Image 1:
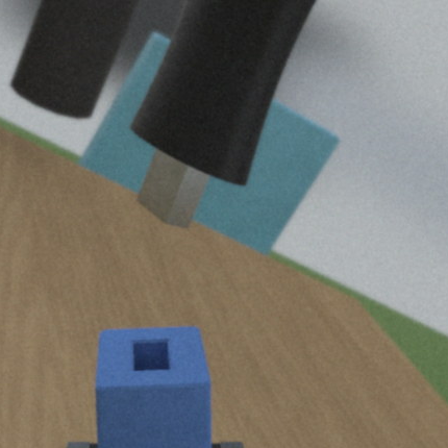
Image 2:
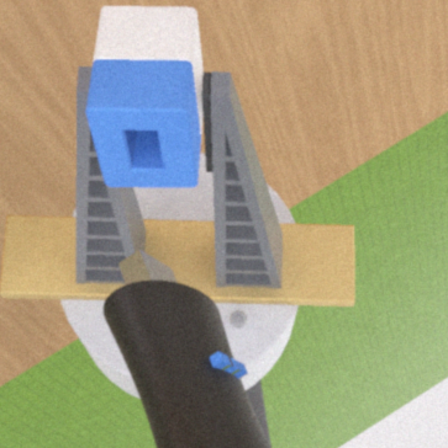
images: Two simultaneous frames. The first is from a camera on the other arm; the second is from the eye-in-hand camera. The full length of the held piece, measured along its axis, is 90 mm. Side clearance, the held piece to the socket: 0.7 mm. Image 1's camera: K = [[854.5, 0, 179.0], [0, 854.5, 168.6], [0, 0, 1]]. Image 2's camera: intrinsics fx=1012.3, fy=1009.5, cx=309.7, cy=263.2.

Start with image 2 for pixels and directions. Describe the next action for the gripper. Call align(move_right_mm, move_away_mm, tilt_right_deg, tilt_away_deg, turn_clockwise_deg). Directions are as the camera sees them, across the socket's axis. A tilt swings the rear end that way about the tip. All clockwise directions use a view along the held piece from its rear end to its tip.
align(-2.1, -0.2, -22, 5, 28)
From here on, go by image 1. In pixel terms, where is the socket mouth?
[151, 354]
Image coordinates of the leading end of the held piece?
[161, 214]
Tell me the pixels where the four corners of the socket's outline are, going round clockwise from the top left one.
[133, 341], [167, 339], [170, 368], [133, 369]
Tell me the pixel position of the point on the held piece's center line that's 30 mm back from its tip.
[235, 28]
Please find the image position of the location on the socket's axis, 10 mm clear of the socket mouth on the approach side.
[149, 294]
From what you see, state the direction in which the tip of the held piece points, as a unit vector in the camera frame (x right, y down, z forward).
[-0.36, 0.92, 0.15]
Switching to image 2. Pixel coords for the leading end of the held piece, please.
[145, 265]
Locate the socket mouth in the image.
[144, 151]
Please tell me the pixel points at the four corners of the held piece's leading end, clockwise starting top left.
[119, 262], [139, 249], [170, 267], [150, 280]
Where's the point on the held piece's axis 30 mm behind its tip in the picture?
[205, 424]
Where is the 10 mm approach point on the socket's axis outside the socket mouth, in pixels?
[139, 198]
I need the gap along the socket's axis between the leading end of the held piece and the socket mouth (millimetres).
22.9 mm
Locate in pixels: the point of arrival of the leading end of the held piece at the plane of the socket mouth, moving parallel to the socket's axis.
[156, 153]
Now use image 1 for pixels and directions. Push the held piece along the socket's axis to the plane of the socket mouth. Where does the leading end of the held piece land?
[164, 355]
